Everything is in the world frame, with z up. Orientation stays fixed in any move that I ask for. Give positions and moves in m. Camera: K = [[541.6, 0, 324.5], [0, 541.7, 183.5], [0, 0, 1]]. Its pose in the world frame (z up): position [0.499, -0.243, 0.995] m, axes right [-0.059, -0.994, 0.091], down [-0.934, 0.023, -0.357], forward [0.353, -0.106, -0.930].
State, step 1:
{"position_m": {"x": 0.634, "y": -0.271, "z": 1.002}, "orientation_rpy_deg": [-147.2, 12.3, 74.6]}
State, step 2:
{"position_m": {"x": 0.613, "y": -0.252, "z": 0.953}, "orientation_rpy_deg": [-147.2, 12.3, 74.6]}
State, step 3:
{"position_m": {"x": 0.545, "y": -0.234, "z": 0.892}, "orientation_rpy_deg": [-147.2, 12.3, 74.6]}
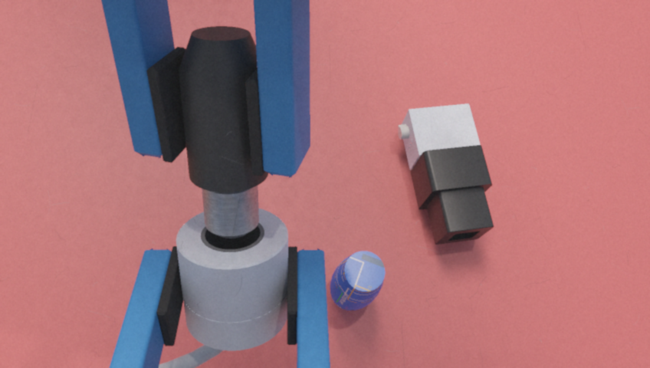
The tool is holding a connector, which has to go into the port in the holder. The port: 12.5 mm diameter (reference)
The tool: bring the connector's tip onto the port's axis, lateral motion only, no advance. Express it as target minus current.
{"x": 0.000, "y": 0.000, "z": 0.000}
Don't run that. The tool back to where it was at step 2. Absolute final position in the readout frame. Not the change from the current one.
{"x": 0.613, "y": -0.252, "z": 0.953}
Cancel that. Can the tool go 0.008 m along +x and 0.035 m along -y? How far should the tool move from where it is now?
{"x": 0.008, "y": -0.035, "z": 0.000}
